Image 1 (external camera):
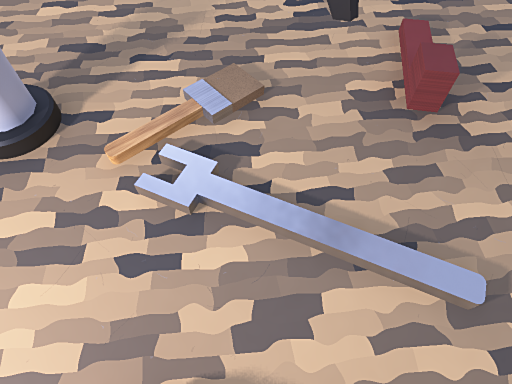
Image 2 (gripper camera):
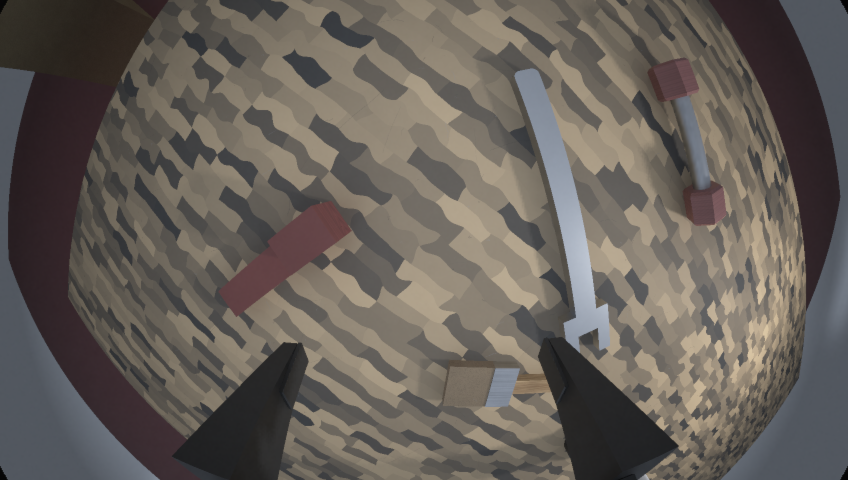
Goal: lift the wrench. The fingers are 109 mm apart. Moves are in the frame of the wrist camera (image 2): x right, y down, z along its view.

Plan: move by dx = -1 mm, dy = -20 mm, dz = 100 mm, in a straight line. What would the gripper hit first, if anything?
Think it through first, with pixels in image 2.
Path of the gripper's tip: [423, 355] to [421, 280]
Height above the table: 137 mm to 35 mm
Nothing is in the way.
Answer: Nothing

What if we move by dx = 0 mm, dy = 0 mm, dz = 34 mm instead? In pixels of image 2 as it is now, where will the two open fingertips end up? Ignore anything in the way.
[328, 331] and [519, 327]

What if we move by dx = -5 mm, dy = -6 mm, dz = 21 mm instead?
[311, 327] and [518, 324]

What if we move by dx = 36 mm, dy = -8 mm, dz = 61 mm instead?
[394, 308] and [557, 301]

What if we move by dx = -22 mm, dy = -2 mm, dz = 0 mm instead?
[265, 343] and [496, 346]
